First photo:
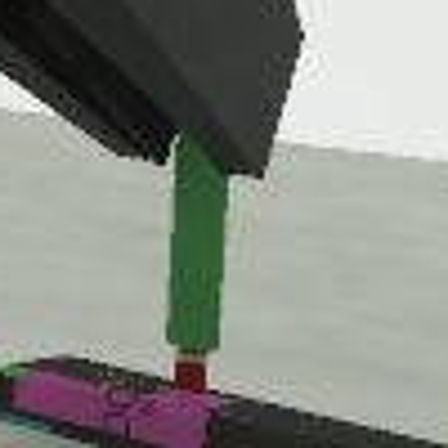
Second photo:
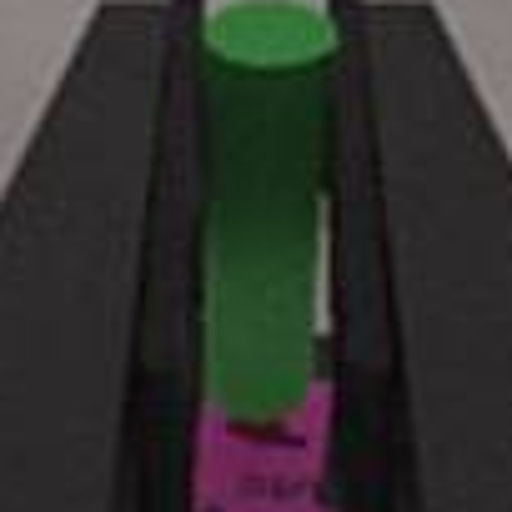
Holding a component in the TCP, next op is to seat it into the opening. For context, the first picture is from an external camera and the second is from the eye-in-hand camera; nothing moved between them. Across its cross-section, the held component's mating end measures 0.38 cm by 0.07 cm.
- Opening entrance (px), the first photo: [197, 400]
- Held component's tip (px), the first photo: [189, 391]
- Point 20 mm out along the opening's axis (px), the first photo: [219, 232]
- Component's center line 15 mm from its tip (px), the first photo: [196, 270]
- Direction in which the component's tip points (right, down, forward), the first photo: [-0.06, 0.92, 0.40]
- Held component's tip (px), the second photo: [256, 430]
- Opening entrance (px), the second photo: [276, 439]
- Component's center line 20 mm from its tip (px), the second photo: [261, 291]
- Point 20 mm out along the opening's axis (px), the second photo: [278, 240]
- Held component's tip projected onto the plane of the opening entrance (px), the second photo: [256, 437]
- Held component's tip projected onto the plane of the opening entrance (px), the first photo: [188, 398]
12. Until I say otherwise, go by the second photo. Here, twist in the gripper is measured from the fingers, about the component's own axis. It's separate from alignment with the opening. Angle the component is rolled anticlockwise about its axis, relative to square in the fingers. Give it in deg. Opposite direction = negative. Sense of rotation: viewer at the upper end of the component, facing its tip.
0
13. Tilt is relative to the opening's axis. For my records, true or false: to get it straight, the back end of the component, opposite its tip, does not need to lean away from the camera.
False
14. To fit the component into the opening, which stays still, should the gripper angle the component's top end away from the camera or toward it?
Angle the top end 11 degrees away from the camera.
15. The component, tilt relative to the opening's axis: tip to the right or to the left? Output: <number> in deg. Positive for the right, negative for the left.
-1
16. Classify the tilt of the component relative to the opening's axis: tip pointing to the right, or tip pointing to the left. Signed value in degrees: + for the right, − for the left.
-1
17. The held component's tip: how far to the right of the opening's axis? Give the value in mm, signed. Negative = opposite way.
-1.2
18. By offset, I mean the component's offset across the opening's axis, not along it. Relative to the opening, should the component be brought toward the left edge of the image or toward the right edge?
It should be brought toward the right edge.
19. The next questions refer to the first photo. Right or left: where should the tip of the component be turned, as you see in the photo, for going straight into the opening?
left
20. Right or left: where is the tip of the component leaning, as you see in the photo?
right
